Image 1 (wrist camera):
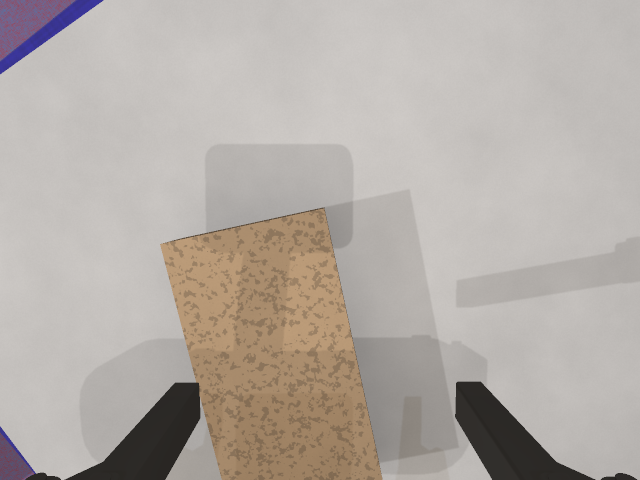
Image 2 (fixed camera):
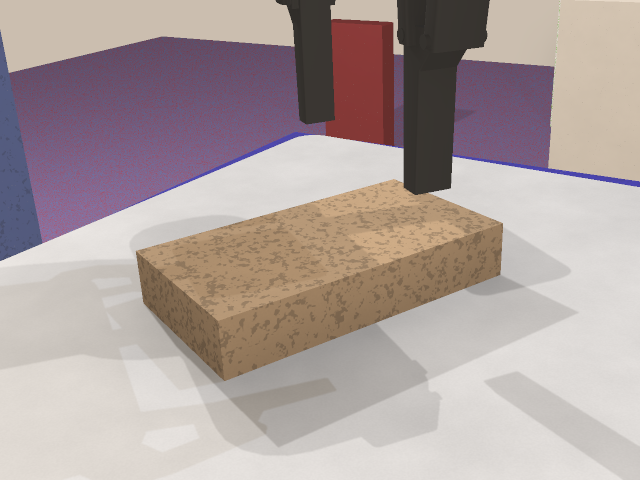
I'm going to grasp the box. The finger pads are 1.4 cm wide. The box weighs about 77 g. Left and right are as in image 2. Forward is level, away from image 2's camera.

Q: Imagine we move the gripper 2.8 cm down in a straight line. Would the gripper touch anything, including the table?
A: No.
